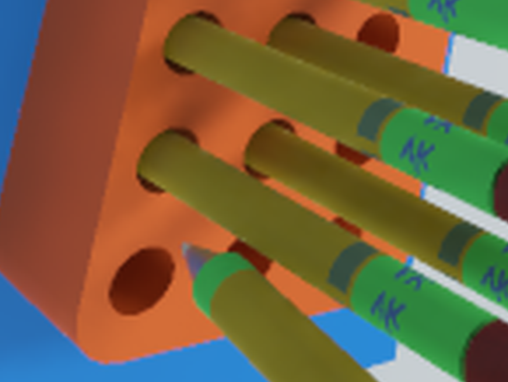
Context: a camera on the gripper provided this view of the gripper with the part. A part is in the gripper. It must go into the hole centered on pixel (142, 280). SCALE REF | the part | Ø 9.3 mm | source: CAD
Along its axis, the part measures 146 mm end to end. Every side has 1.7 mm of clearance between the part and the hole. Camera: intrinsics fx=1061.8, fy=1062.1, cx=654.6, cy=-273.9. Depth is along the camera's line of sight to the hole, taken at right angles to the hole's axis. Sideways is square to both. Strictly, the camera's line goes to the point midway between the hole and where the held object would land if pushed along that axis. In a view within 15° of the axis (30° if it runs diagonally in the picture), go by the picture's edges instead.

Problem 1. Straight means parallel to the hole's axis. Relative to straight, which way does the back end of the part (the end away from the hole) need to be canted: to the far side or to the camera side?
Far side
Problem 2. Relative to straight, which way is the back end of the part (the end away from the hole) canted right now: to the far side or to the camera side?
Camera side
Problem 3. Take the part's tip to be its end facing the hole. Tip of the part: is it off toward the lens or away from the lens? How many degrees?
Away from the lens, 4°
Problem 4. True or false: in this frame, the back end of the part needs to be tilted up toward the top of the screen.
True
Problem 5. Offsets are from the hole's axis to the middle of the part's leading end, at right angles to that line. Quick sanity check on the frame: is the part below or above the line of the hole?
Above
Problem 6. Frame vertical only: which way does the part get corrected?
Toward the bottom
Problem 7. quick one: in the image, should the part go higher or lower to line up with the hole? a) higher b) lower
b
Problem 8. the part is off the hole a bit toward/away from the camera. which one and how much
toward, 15.0 mm
